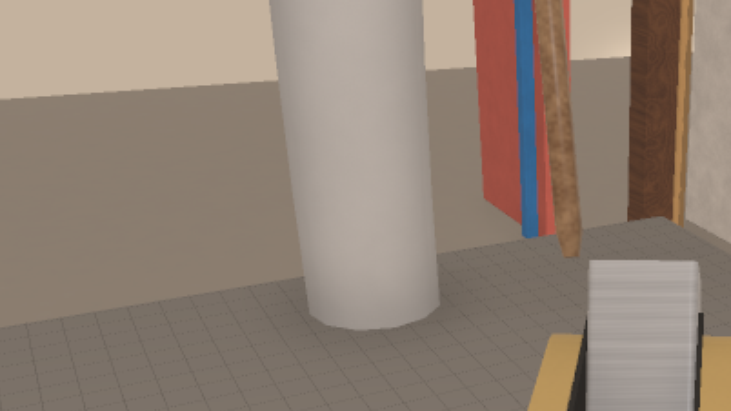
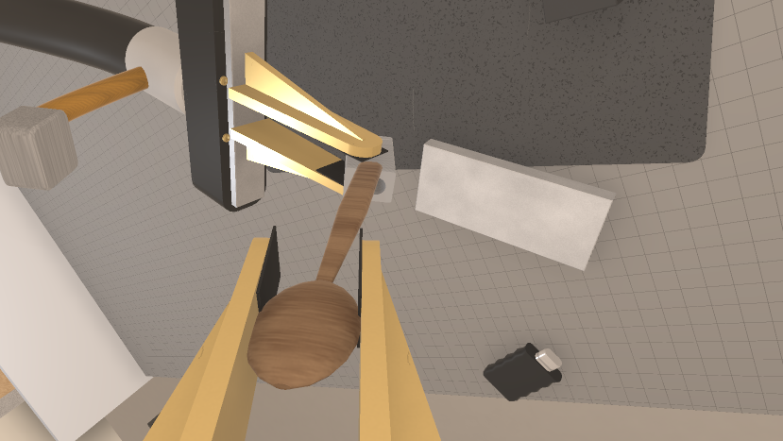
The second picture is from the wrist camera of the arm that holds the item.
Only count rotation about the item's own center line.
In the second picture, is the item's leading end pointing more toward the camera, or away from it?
away

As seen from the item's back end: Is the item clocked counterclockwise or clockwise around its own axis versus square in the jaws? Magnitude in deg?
0°

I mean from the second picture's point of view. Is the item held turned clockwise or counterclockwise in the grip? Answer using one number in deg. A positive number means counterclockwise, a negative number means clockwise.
0

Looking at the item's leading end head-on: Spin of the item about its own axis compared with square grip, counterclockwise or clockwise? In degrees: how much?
0°
